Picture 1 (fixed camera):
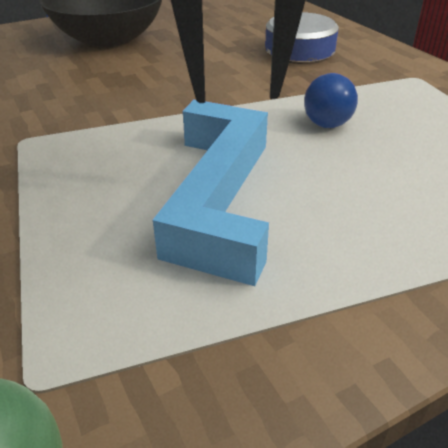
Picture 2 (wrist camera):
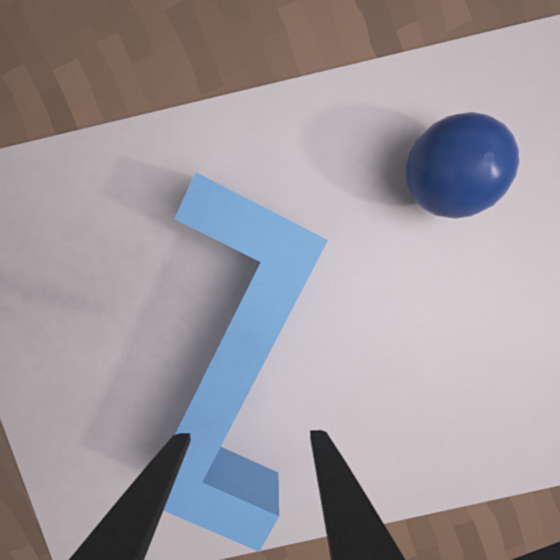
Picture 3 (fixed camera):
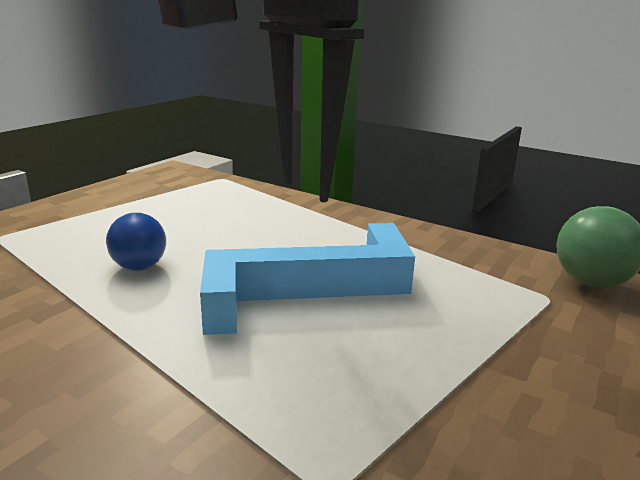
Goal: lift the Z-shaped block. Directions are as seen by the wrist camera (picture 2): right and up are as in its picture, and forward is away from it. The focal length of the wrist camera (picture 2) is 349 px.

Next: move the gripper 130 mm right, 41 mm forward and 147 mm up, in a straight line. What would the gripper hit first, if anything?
The ball

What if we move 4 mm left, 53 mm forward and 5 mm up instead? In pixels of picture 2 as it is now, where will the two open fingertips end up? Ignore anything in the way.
(209, 380) and (293, 378)

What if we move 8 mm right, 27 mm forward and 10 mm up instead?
(223, 387) and (321, 385)

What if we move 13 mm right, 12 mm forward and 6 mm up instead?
(232, 407) and (340, 405)

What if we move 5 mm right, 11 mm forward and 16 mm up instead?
(212, 382) and (321, 379)
